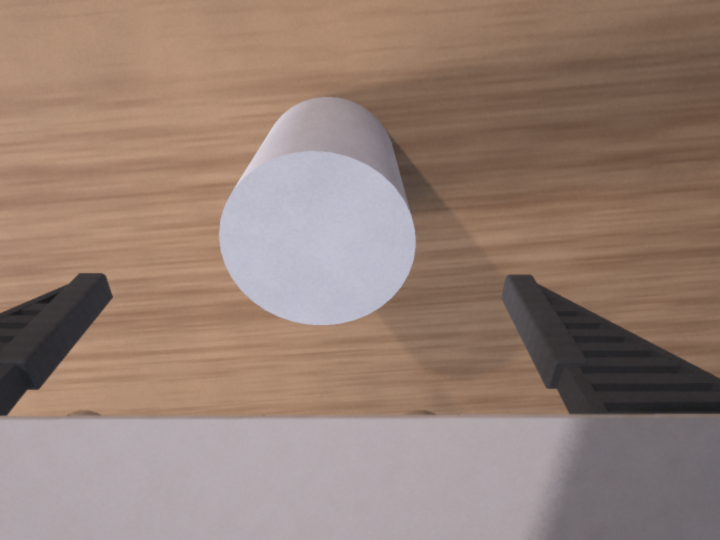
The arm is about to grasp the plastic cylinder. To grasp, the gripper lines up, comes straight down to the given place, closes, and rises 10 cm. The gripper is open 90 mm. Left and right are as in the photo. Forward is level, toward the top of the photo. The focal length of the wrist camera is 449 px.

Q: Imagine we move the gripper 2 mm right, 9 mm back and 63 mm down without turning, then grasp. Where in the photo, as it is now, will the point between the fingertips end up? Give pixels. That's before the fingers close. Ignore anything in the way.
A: [331, 210]

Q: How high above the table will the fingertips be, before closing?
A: 54 mm

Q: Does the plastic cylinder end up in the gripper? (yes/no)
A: yes

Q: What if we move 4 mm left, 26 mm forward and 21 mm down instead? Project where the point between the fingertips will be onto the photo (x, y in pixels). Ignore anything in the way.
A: [292, 150]

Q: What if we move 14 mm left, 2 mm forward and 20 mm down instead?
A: [261, 238]

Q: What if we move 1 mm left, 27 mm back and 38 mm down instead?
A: [320, 290]

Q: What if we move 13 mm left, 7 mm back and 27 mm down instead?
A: [271, 255]
